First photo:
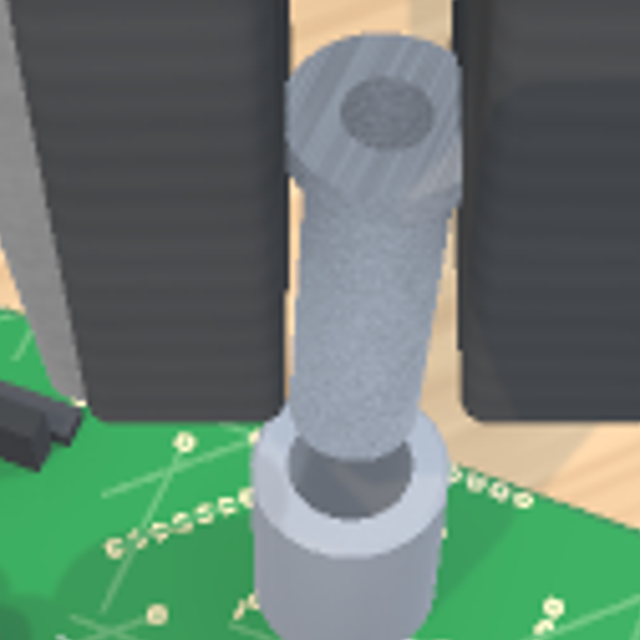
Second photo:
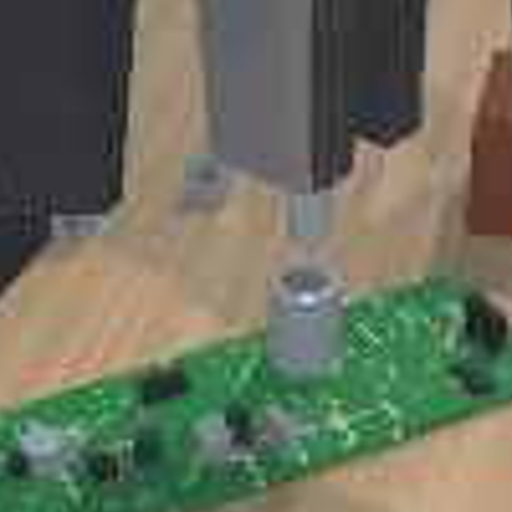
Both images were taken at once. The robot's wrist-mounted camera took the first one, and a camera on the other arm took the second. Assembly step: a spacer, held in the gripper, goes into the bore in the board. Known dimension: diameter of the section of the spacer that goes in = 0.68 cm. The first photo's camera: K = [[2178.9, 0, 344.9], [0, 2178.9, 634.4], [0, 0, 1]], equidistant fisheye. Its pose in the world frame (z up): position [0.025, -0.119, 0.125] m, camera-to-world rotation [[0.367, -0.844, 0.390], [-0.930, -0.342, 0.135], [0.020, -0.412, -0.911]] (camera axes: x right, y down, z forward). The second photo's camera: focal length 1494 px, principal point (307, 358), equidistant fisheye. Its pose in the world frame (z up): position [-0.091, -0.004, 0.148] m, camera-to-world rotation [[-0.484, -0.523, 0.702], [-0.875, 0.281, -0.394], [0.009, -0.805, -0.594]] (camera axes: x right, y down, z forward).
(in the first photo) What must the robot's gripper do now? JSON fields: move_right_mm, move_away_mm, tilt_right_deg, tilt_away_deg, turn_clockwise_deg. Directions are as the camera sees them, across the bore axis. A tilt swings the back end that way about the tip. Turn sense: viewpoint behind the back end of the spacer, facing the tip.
{"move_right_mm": 0.0, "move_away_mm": 0.8, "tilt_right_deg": -2, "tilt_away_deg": 0, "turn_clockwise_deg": 0}
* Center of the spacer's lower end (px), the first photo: (353, 404)
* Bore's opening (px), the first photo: (350, 464)
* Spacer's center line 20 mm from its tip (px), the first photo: (380, 179)
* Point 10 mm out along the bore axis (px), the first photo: (354, 371)
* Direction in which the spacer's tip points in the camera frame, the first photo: [-0.06, 0.41, 0.91]
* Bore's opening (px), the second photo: (304, 280)
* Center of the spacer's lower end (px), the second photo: (309, 238)
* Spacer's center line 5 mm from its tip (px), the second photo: (310, 210)
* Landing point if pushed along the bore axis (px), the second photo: (308, 281)
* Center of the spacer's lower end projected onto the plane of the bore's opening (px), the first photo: (350, 477)
